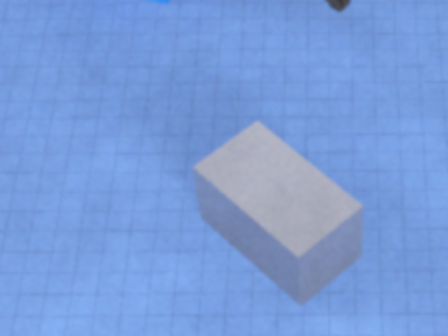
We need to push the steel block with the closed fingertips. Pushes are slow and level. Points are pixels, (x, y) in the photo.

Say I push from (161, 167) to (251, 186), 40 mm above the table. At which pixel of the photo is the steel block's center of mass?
(278, 212)

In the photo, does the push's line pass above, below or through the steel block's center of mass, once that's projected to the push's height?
Through it

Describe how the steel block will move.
It slides along with almost no turn.
